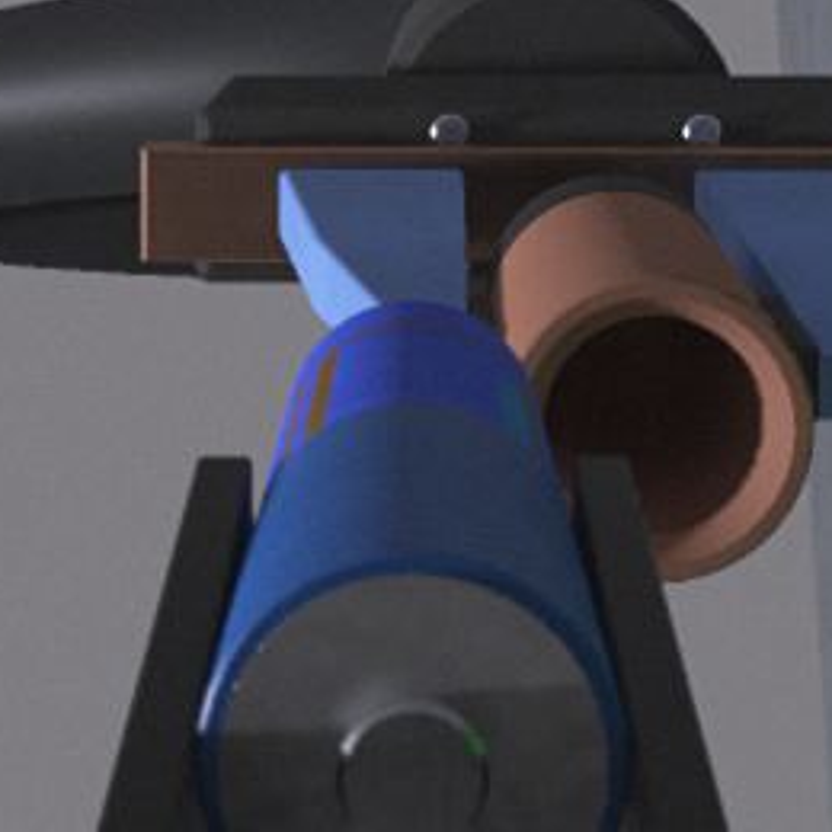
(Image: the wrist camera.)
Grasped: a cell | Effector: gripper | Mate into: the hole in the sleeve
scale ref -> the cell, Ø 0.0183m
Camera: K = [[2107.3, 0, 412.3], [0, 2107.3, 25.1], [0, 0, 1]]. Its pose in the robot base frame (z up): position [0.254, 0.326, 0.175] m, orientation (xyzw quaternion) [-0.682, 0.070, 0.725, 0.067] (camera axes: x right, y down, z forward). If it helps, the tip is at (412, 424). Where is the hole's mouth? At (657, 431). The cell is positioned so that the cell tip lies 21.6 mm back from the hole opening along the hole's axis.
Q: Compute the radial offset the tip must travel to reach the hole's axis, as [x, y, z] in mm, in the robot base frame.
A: [-2.7, -6.3, -19.8]
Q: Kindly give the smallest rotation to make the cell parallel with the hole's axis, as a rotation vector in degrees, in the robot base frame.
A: [0, -1, -3]
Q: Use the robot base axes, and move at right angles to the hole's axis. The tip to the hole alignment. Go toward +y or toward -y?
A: -y
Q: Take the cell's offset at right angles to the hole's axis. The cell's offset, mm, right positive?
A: -20 mm
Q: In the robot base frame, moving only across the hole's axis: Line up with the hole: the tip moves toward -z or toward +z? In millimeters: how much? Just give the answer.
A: -z, 20 mm
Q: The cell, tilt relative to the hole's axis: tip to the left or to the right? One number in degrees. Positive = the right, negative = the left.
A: -1
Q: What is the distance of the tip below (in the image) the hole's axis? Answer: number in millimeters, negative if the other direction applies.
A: -7
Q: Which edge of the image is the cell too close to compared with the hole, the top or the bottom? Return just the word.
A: top
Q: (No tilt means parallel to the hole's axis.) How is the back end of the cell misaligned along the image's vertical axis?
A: Tilted up
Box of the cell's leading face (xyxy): [288, 300, 537, 547]
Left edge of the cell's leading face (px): (287, 424)
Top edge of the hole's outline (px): (658, 320)
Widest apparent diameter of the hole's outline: 226 px
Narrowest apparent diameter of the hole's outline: 220 px
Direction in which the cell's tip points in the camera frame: [0.00, -0.03, 1.00]
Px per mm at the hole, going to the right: 12.1
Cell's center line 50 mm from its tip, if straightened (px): (396, 700)
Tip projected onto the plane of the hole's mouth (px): (417, 353)
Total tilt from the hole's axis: 3 deg
